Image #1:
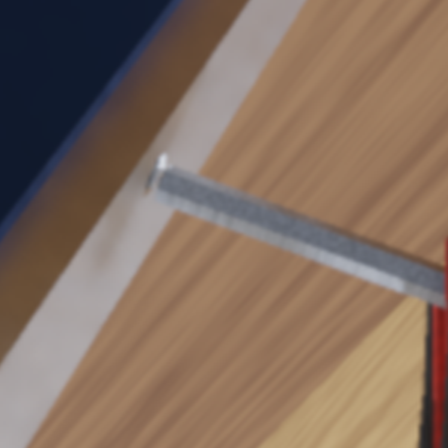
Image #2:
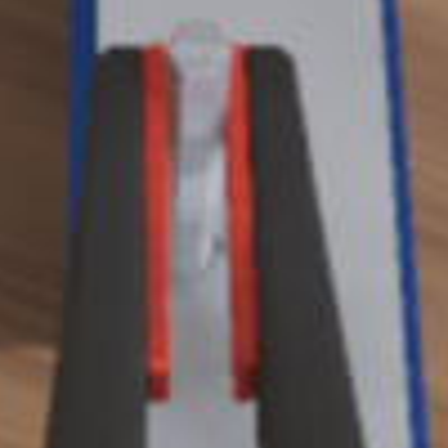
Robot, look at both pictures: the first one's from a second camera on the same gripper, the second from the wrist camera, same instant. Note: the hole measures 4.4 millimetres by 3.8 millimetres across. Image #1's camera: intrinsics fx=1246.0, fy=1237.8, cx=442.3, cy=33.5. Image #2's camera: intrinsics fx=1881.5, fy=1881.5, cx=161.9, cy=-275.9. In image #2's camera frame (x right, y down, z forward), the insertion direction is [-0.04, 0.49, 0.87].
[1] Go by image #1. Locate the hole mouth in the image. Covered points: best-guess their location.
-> [155, 174]

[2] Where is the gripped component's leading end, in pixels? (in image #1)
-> [161, 182]

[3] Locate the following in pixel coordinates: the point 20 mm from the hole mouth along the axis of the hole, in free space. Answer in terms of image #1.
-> [334, 251]

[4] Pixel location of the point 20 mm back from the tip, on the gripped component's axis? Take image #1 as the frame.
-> [345, 250]

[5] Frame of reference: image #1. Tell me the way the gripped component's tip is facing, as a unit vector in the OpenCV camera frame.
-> [-0.94, -0.34, 0.03]

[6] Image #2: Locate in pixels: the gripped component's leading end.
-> [187, 255]

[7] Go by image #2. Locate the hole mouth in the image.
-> [193, 246]

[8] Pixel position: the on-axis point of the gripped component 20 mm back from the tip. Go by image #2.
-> [191, 179]

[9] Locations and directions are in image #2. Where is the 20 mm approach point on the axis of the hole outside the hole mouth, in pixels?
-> [207, 179]

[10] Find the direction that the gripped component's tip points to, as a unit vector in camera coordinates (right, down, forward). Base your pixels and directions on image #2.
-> [0.00, 0.52, 0.86]

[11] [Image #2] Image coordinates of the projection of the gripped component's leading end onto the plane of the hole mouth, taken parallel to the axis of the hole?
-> [186, 258]

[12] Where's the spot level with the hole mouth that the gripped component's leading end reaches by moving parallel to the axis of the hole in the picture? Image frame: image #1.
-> [151, 178]

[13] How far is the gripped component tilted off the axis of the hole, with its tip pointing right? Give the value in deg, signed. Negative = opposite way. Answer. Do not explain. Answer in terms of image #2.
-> +2

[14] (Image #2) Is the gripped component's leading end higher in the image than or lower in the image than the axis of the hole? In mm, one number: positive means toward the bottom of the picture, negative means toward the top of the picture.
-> +1

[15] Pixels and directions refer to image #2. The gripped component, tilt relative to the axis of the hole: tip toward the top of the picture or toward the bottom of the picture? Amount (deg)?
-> 2° down
